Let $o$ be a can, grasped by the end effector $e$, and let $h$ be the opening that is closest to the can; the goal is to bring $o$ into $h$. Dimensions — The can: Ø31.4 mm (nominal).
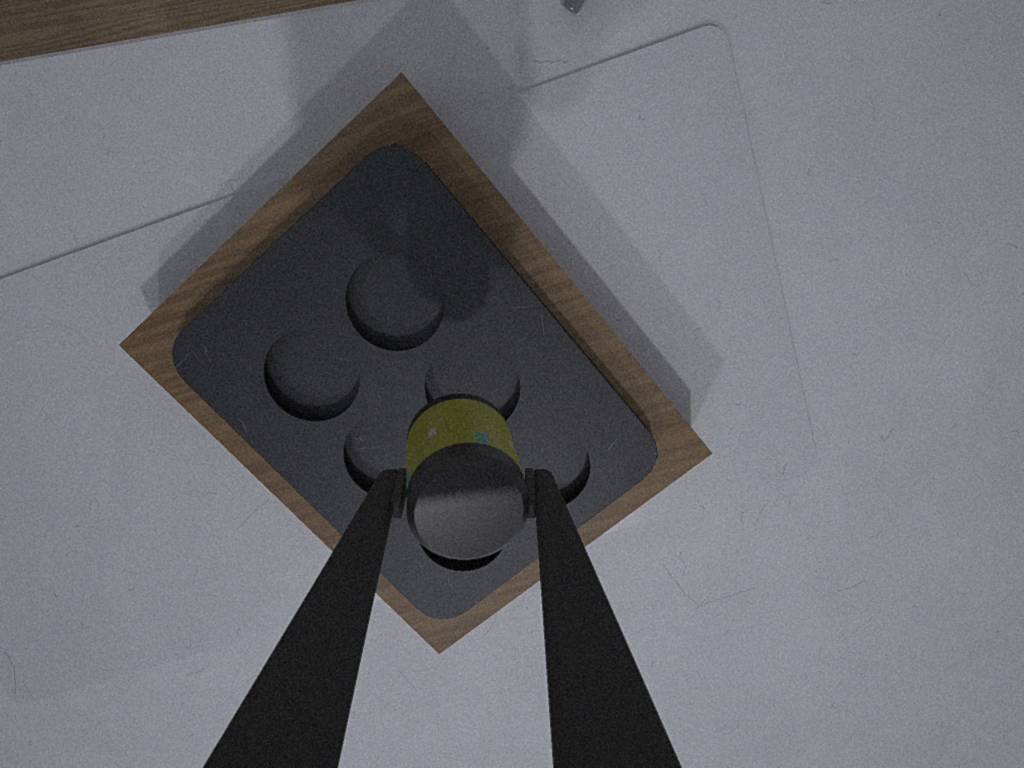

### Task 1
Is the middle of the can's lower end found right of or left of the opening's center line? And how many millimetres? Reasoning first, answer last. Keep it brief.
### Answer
Leading end at x=458, y=437, opening at x=472, y=388
Gap along the axis ≈ 65.2 mm
Pushed straight in, it lands at x=468, y=380
Its miss has a component of 5.4 px left
Scale that way ≈ 2.46 px/mm
Offset = 5.4 / 2.46 = 2.2 mm
So: 2.2 mm left
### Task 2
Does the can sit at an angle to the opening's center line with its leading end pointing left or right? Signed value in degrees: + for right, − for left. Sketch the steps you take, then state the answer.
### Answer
Leading end at x=458, y=437
30 mm back along its center line: x=465, y=489
If it were straight, that would be at x=450, y=477
The difference has a component of 16.9 px right
At about 3.78 px/mm, that's 16.9 / 3.78 = 4.5 mm
Its rear end leans asin(4.5 / 30) = 9° that way, so its leading end points left
So: -9
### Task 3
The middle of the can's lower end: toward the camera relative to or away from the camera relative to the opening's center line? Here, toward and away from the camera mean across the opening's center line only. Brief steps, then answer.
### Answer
Leading end at x=458, y=437, opening at x=472, y=388
Gap along the axis ≈ 65.2 mm
Pushed straight in, it lands at x=468, y=380
Its miss has a component of 7.8 px toward the camera
Scale that way ≈ 2.36 px/mm
Offset = 7.8 / 2.36 = 3.3 mm
So: Toward
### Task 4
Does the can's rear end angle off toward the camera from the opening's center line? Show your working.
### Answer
Leading end at x=458, y=437
30 mm back along its center line: x=465, y=489
If it were straight, that would be at x=450, y=477
The difference has a component of 10.0 px away from the camera
At about 3.47 px/mm, that's 10.0 / 3.47 = 2.9 mm
Its rear end leans asin(2.9 / 30) = 6° that way, so its leading end points toward the camera
So: No
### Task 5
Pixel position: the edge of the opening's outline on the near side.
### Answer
x=480, y=342
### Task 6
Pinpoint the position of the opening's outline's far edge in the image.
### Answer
x=465, y=432
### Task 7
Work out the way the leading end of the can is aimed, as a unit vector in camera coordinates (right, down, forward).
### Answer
[-0.13, -0.39, 0.91]
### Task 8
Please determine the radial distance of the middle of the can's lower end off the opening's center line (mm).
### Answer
4.0
